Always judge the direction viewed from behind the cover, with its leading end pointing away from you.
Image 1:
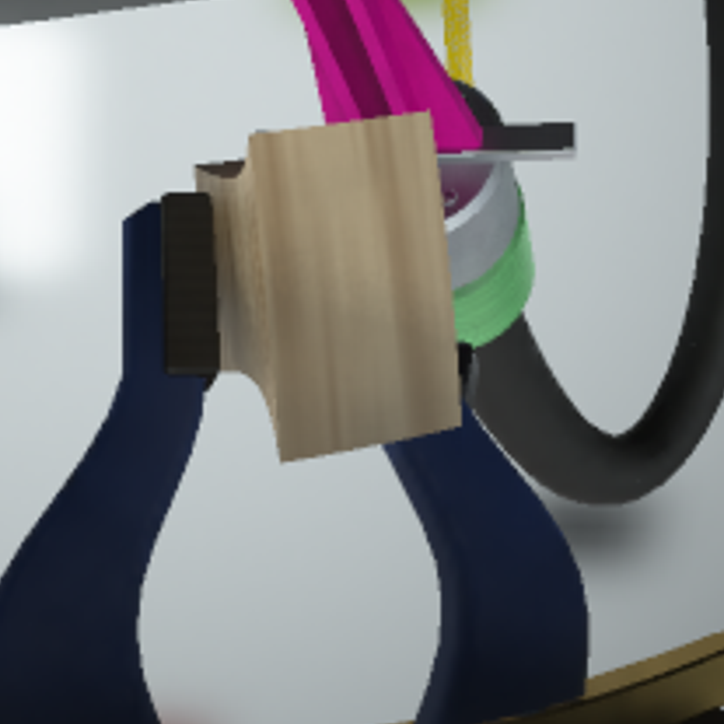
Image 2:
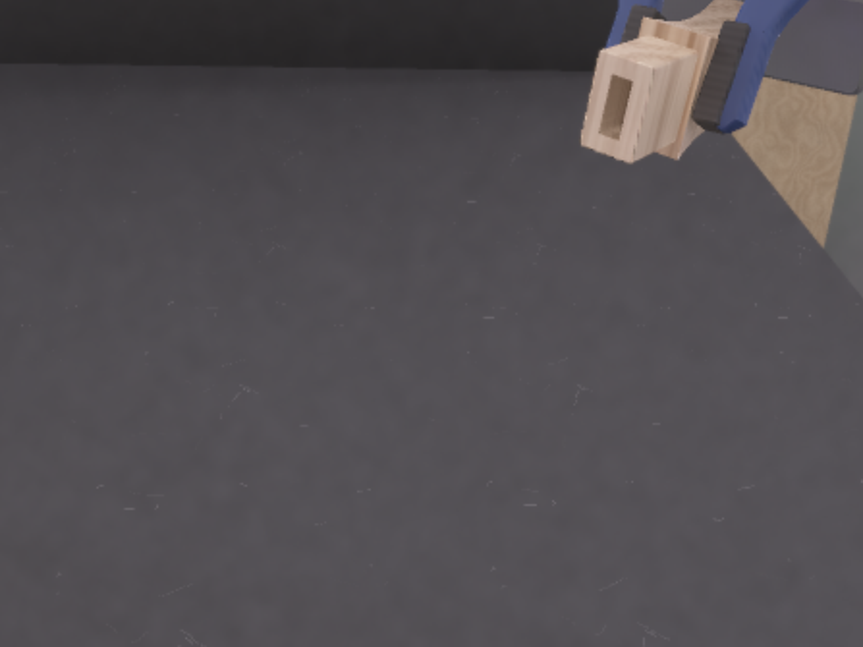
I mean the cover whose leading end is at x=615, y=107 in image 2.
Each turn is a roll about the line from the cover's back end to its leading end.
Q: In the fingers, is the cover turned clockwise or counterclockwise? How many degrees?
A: counterclockwise, 6.3°

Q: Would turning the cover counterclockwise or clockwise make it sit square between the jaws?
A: clockwise
